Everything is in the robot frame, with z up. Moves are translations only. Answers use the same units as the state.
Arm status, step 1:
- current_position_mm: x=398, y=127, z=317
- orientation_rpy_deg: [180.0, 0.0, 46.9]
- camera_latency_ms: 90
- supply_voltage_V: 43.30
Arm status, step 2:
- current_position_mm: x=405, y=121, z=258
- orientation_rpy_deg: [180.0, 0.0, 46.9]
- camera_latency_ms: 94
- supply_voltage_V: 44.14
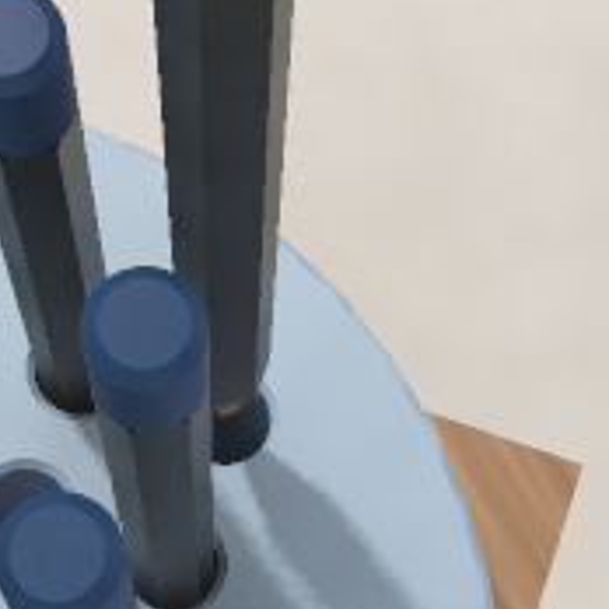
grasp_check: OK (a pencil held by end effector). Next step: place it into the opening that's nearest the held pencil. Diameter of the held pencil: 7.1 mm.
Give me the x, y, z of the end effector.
x=405, y=121, z=258

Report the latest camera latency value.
94 ms
